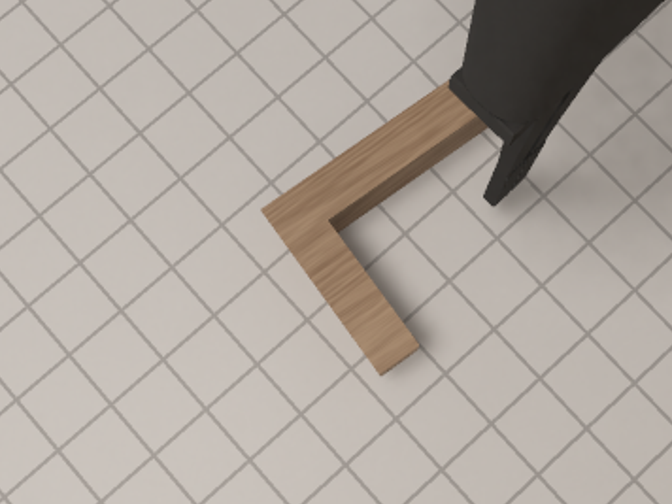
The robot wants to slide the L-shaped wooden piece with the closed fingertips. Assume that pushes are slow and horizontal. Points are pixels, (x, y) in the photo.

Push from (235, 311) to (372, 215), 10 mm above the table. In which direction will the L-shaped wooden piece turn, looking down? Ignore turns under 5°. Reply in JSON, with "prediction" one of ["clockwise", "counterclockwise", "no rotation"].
{"prediction": "no rotation"}
